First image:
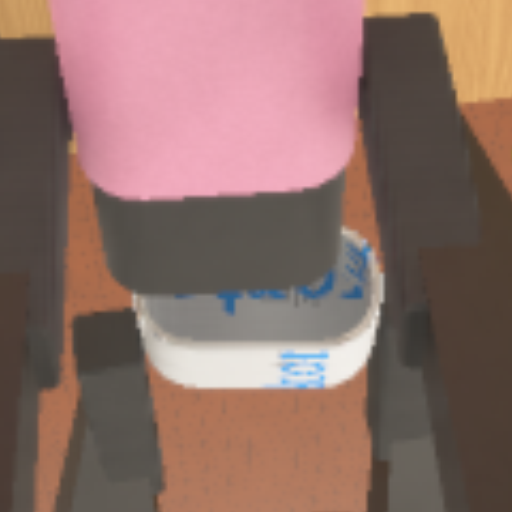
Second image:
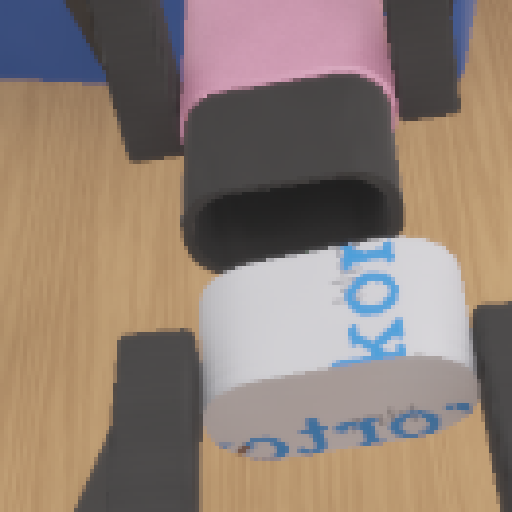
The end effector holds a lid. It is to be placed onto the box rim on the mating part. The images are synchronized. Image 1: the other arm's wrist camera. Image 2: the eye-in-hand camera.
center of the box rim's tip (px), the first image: (222, 240)
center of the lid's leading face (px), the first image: (257, 283)
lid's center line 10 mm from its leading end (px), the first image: (257, 309)
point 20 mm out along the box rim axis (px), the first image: (227, 322)
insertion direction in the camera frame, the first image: [-0.04, -0.62, -0.79]
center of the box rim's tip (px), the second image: (292, 225)
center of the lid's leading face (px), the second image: (330, 293)
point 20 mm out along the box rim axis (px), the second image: (297, 336)
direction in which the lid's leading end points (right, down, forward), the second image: [-0.06, -0.84, 0.54]
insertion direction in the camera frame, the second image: [-0.03, -0.73, 0.68]
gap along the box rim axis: 12.4 mm
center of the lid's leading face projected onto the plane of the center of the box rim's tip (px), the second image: (325, 227)
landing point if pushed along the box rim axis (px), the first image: (255, 230)

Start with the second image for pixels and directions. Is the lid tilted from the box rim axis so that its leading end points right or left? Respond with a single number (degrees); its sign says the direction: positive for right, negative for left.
-1

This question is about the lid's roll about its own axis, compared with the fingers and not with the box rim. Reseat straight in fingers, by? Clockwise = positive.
+9°

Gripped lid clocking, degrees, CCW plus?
+9°

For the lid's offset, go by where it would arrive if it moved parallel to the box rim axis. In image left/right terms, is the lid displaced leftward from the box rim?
No

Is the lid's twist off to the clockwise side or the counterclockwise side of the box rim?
counterclockwise

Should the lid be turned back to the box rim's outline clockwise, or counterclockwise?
clockwise

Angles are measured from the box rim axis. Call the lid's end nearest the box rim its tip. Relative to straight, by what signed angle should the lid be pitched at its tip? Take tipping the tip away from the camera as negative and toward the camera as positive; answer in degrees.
-10°

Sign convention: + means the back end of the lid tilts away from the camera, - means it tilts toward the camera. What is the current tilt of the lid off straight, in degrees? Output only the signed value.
+10
